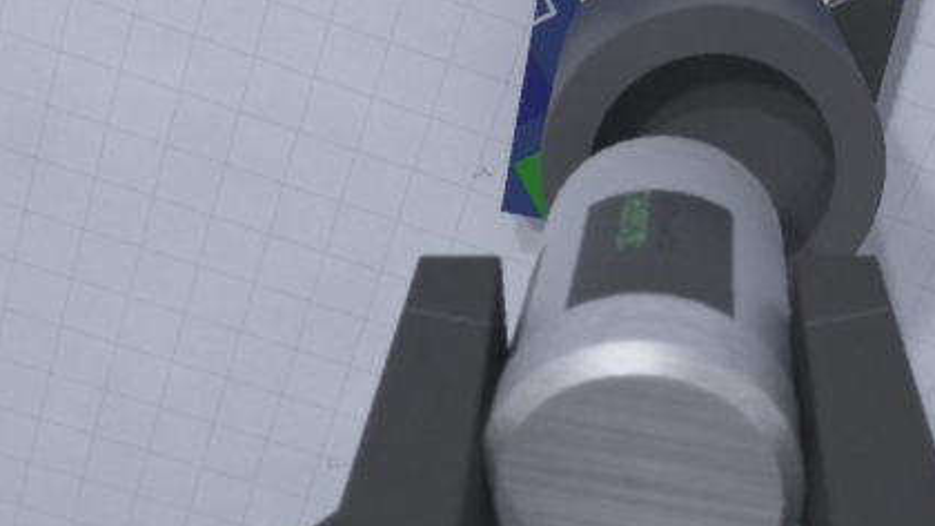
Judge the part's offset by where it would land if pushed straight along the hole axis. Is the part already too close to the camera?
No

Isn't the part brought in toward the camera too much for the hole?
No

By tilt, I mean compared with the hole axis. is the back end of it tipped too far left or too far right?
left

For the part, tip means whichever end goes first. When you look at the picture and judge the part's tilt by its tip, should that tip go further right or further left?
The tip should go further left.

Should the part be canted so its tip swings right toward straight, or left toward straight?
Left

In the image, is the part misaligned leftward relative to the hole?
Yes

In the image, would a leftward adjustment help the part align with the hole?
No
